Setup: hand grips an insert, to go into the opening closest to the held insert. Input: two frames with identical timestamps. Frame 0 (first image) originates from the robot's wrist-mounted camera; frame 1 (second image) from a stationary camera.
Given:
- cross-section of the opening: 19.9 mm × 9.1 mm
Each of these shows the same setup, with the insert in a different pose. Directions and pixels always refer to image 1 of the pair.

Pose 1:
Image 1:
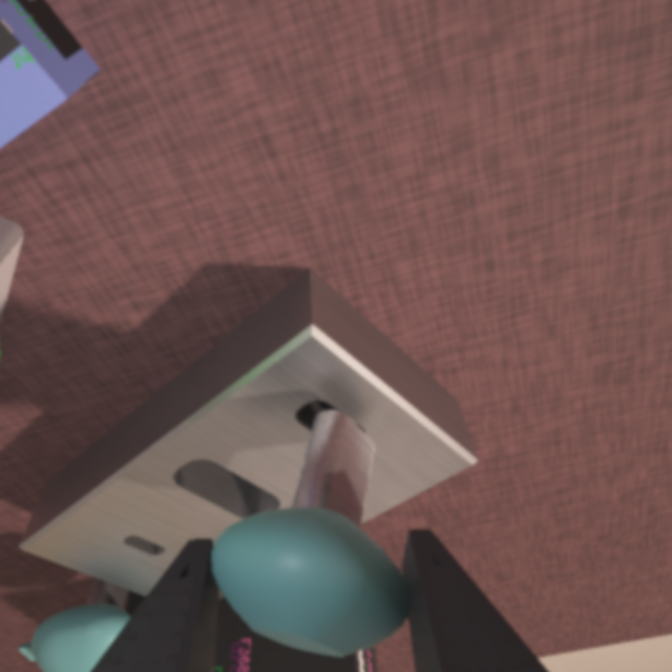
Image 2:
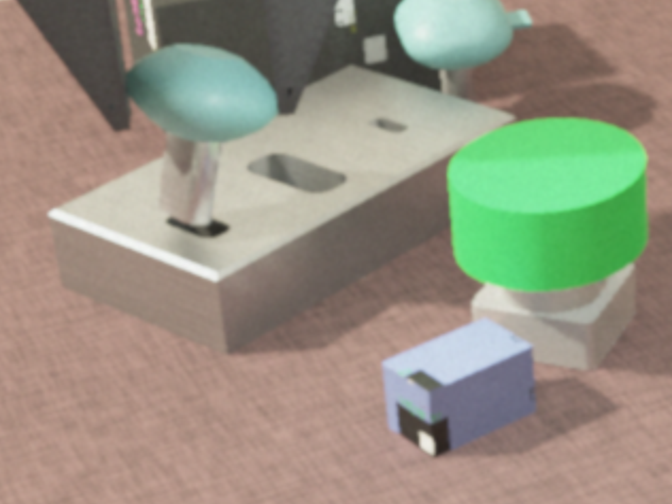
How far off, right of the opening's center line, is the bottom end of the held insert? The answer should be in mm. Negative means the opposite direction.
4

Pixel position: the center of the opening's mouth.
(331, 425)

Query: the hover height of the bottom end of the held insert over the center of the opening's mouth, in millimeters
5 mm

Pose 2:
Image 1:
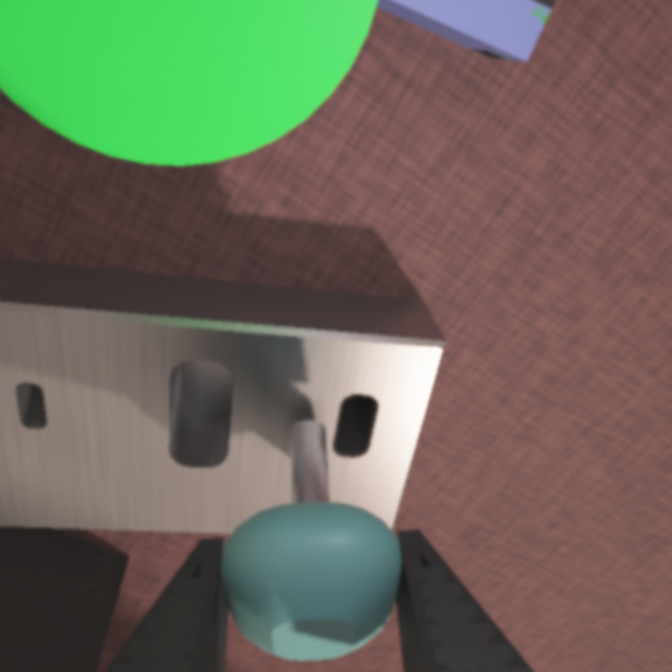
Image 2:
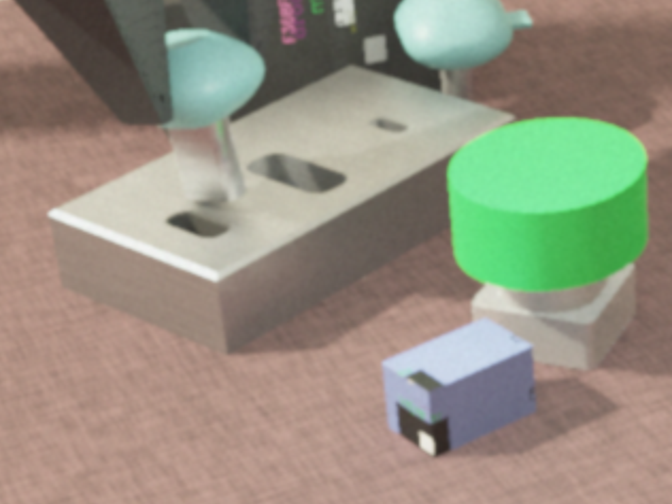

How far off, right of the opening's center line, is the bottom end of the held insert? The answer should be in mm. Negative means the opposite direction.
-13

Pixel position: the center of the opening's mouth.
(355, 427)

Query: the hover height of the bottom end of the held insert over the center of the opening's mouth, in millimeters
3 mm

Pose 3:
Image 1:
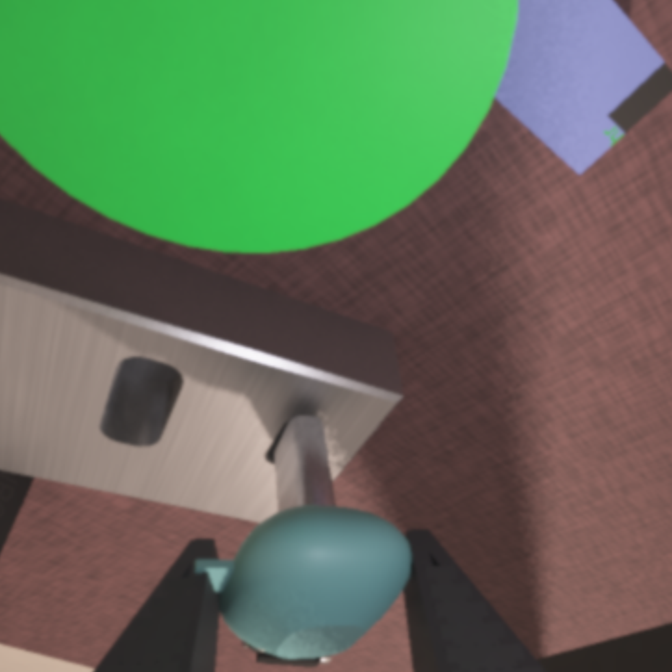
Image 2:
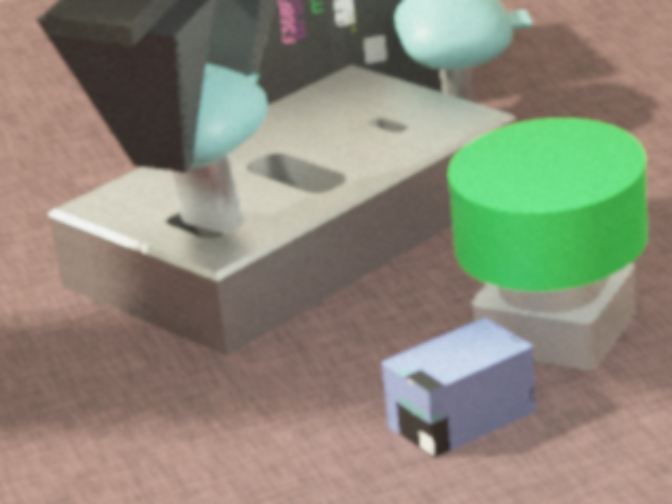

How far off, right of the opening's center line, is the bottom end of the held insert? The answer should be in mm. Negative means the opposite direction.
1

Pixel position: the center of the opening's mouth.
(292, 444)

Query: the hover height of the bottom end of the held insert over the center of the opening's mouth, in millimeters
3 mm

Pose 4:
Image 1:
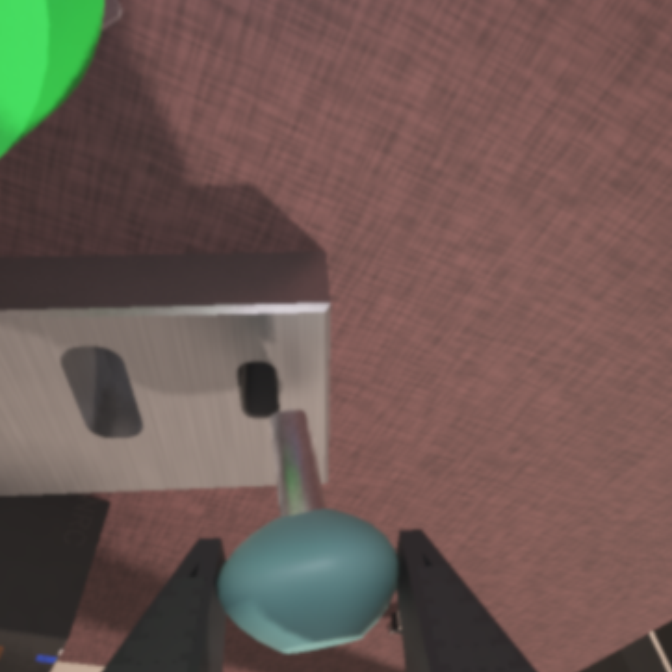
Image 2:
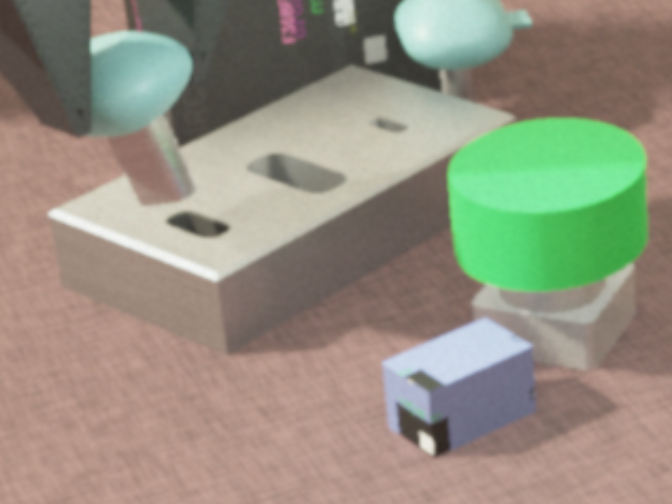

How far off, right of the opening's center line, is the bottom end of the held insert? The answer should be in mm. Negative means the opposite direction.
9

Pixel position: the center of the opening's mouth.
(258, 391)

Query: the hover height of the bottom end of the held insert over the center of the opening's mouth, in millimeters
12 mm

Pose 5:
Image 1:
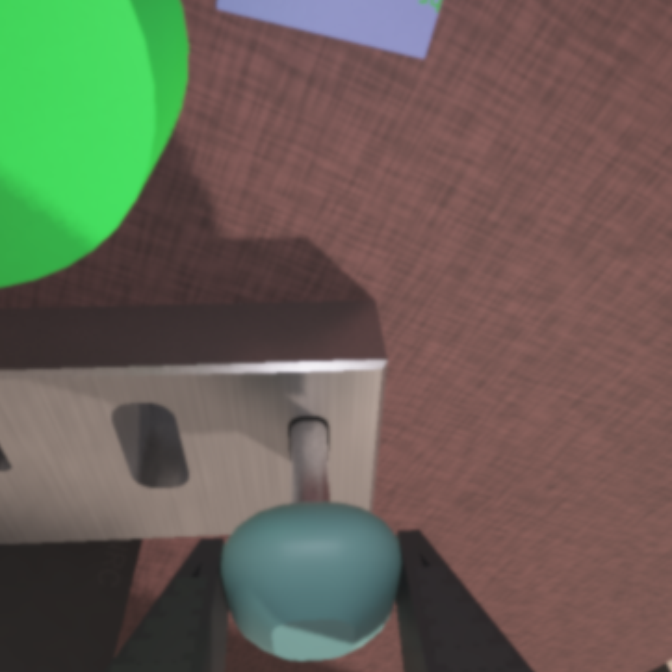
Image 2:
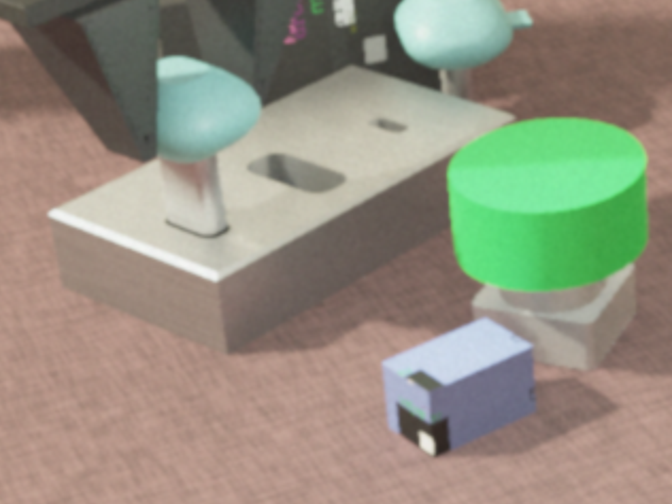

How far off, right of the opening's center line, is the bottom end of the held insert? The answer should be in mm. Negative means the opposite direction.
0

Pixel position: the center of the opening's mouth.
(308, 443)

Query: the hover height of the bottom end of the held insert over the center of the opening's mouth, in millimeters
0 mm
